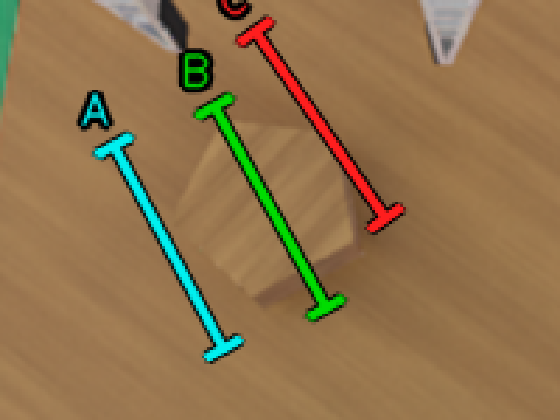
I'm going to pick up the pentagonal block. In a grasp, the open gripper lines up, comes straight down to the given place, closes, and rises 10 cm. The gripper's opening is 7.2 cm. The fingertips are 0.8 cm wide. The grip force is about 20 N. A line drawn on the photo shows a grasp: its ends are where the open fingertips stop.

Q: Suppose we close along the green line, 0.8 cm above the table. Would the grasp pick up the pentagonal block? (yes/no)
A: yes
